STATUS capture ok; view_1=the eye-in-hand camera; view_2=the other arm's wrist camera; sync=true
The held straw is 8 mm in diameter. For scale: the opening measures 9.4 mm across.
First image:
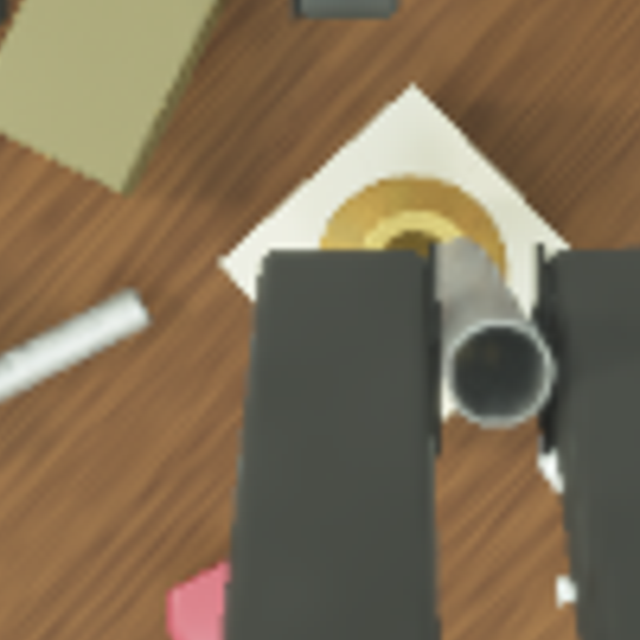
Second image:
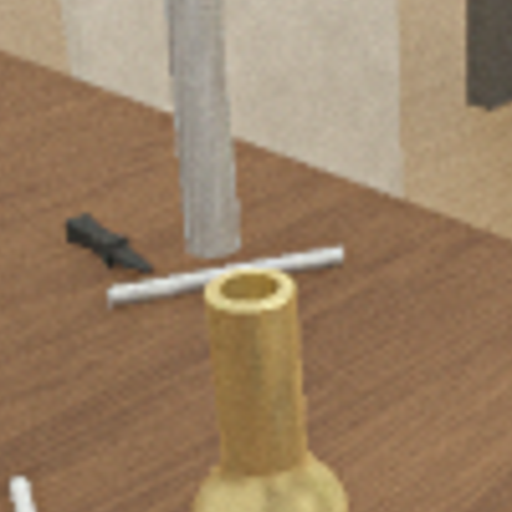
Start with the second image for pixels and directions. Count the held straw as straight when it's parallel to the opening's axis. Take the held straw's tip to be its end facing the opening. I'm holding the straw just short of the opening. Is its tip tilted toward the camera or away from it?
Toward the camera.

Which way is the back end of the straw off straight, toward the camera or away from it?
Away from the camera, by 4.3°.

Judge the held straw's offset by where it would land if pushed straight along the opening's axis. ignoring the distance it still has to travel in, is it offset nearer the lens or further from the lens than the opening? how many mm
further from the lens, 1.3 mm

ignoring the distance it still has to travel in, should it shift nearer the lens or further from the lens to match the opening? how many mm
nearer the lens, 1.3 mm

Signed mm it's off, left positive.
4.8 mm
